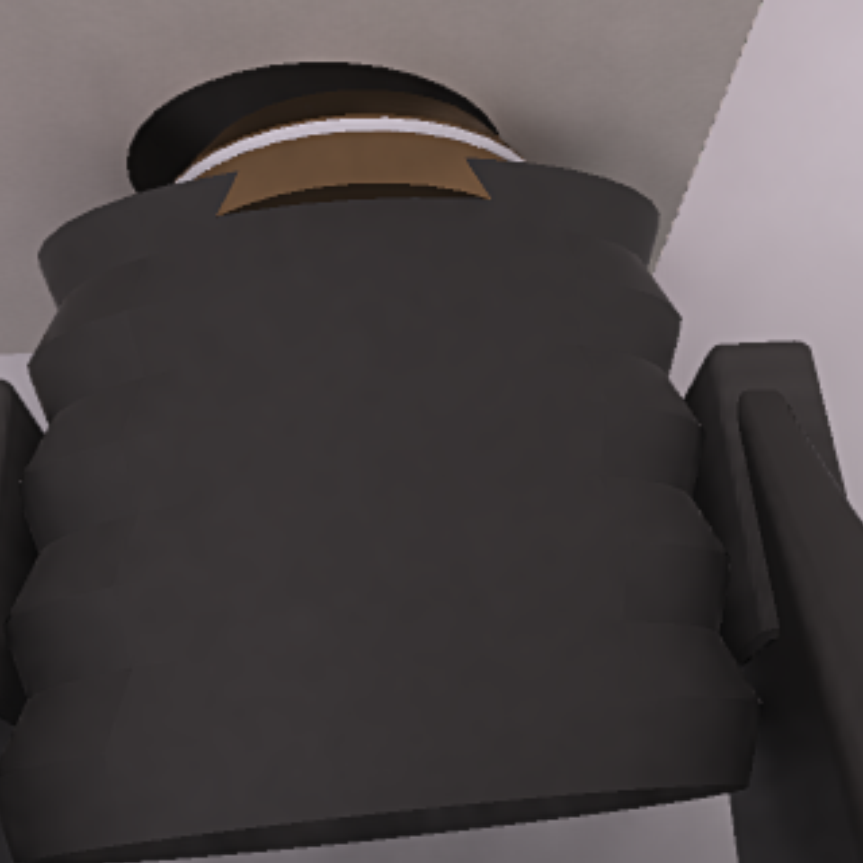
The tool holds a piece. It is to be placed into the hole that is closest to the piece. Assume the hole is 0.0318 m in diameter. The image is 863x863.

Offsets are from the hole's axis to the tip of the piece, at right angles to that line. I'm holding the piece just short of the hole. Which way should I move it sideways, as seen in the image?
Left.

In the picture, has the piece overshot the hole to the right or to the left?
It has overshot to the right.

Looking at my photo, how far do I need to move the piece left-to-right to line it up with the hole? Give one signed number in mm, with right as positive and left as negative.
-2.8 mm
